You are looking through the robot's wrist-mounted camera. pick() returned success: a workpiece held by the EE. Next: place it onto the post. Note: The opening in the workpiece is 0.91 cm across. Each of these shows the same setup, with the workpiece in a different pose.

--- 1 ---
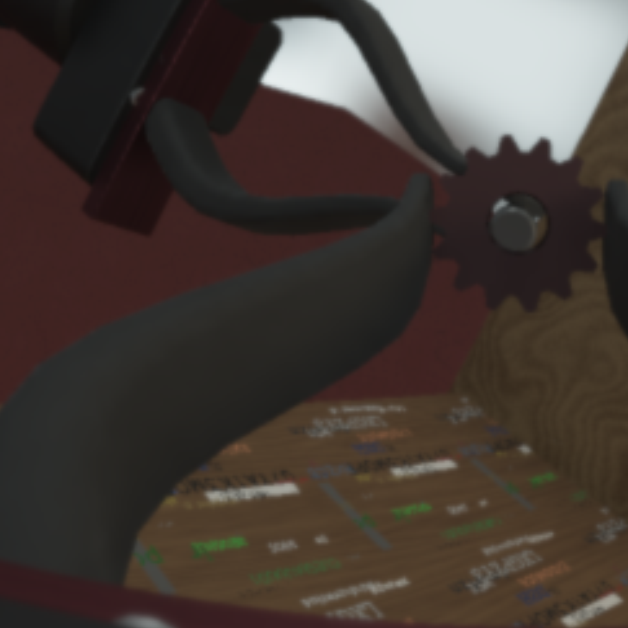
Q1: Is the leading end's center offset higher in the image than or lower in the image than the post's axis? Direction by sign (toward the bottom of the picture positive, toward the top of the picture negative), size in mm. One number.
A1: -1.8
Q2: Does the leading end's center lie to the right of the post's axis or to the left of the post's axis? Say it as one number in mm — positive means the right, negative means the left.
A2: 1.1
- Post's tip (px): (512, 231)

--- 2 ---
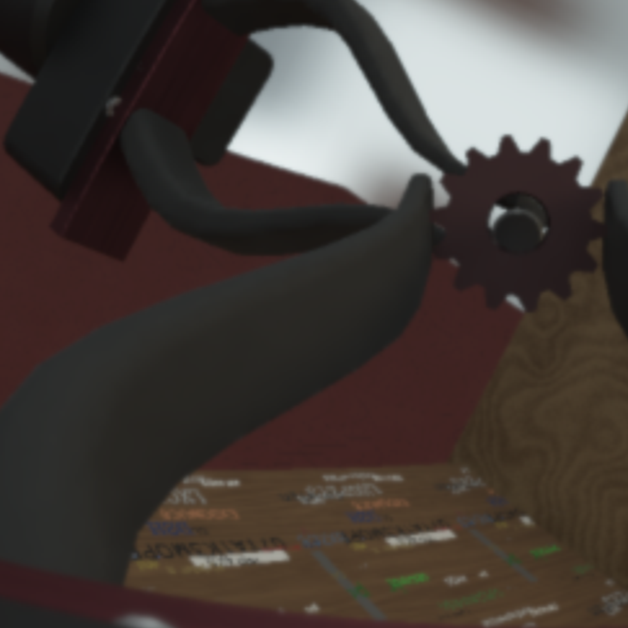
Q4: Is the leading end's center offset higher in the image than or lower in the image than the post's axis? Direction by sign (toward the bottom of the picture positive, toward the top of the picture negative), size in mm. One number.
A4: -1.8
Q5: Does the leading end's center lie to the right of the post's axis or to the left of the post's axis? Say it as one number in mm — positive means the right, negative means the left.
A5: 0.1
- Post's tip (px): (517, 235)

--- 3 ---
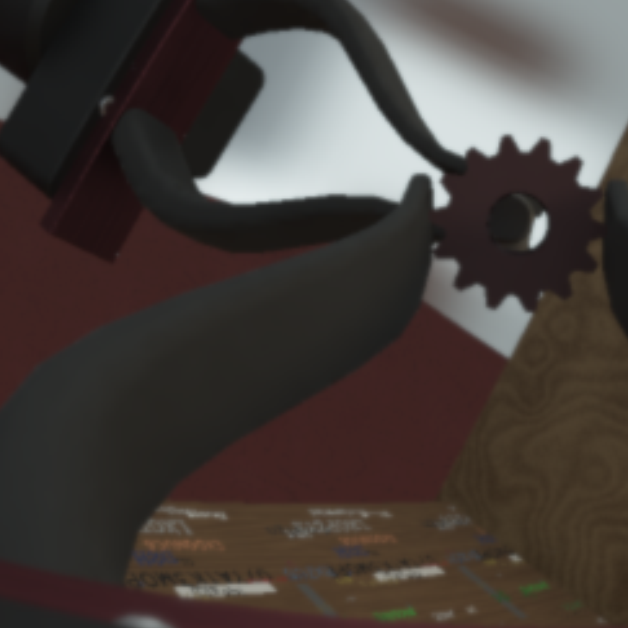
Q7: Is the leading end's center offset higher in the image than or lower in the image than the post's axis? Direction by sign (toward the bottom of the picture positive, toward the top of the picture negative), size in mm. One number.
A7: 1.3
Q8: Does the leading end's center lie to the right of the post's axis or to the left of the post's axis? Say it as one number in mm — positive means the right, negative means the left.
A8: 1.7
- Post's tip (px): (507, 217)

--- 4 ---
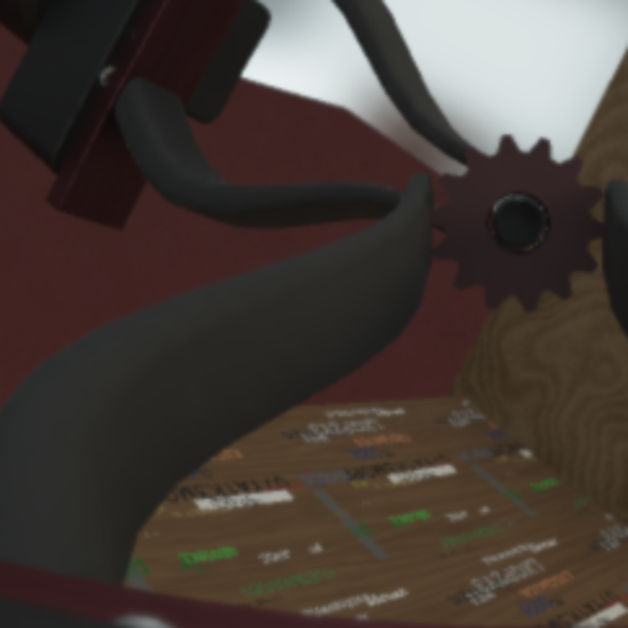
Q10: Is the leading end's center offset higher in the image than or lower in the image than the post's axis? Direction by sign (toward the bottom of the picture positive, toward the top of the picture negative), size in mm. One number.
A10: 0.1
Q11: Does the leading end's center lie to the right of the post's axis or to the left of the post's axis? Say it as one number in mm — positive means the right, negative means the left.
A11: -0.1
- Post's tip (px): (518, 222)

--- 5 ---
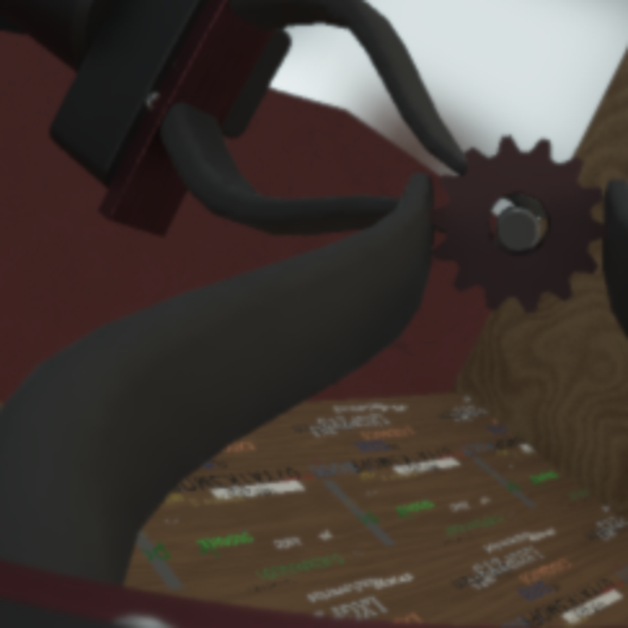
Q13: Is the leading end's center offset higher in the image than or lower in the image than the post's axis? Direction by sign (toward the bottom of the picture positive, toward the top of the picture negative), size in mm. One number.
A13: -1.9
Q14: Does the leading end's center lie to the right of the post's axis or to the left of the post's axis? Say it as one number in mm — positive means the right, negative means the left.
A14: 0.2
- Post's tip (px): (517, 230)

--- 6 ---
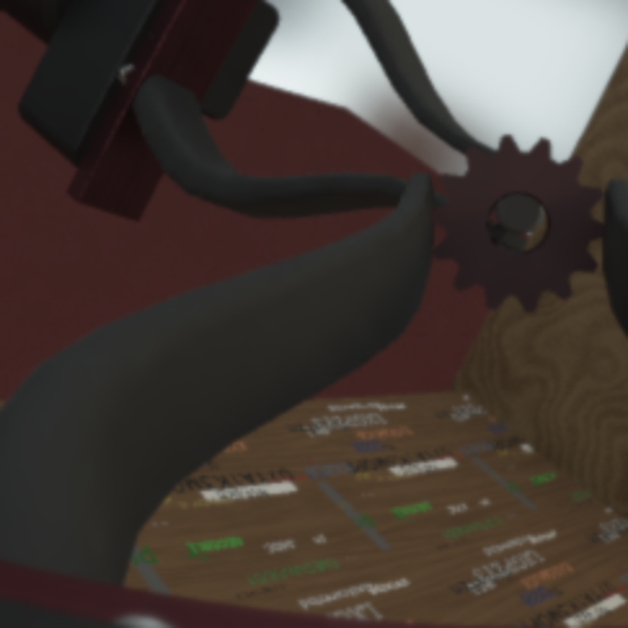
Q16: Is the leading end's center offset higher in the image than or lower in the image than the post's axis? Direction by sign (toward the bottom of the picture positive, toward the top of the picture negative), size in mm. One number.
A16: 2.2
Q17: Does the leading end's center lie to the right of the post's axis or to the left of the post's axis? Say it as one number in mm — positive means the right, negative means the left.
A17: -0.2
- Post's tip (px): (519, 209)

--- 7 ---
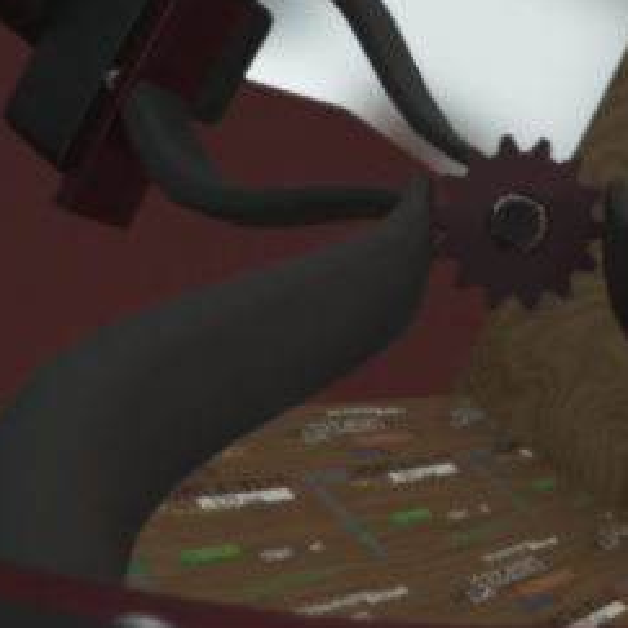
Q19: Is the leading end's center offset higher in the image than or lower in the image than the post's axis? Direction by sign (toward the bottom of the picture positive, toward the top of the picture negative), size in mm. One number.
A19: 0.0
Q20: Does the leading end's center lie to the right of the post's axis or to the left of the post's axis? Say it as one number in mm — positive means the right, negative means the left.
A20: 0.0
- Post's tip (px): (518, 222)
